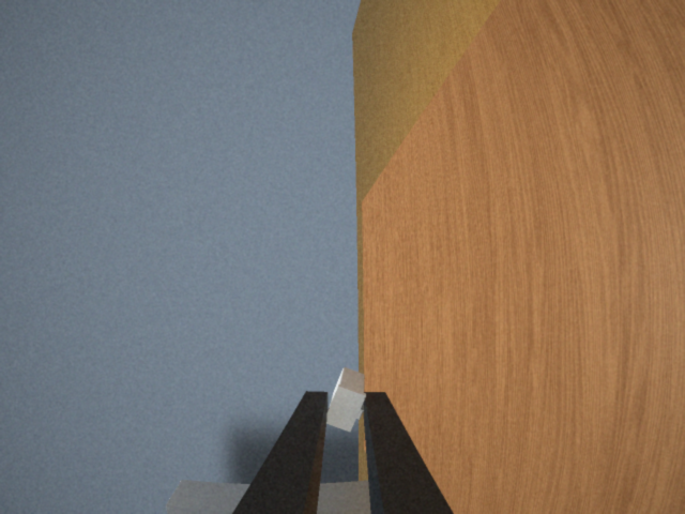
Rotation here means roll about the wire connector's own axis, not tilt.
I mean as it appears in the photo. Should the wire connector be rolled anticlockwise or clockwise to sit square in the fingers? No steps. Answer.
anticlockwise

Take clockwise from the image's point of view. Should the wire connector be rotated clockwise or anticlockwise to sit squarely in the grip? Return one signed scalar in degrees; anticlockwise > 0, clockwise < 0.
+20
